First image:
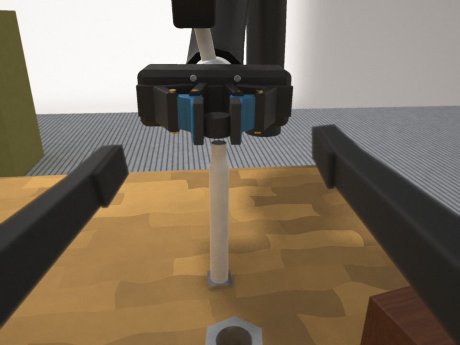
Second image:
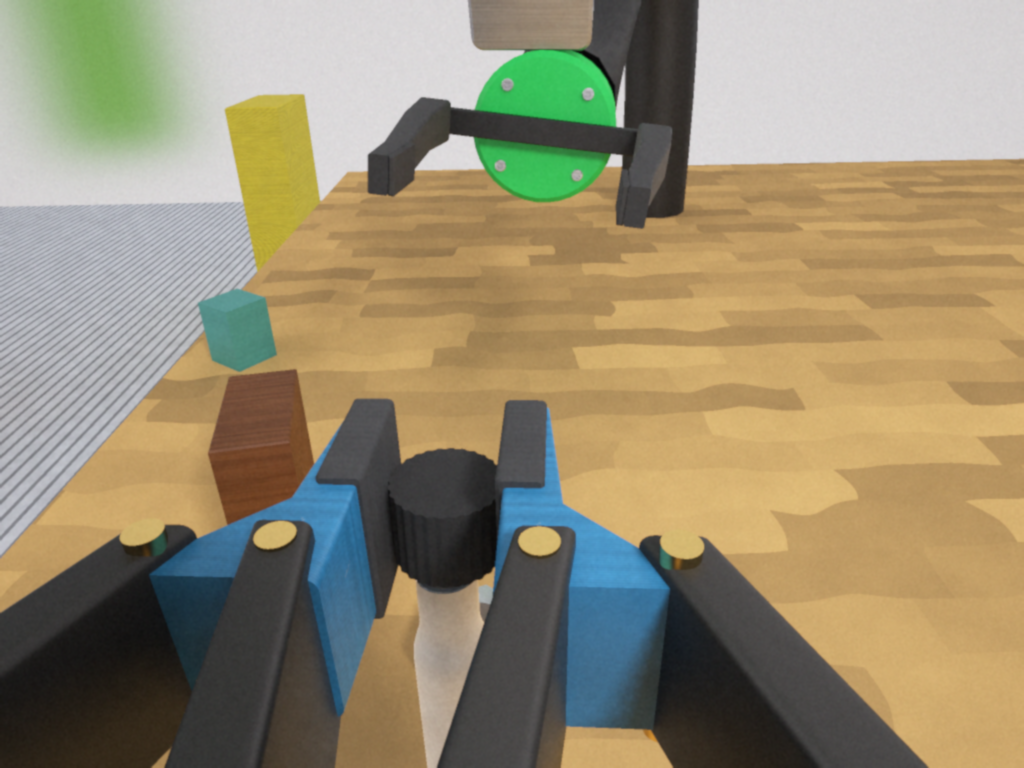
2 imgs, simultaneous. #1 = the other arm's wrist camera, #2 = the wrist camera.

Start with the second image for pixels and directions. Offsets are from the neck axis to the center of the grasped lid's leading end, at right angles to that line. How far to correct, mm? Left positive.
0.8 mm
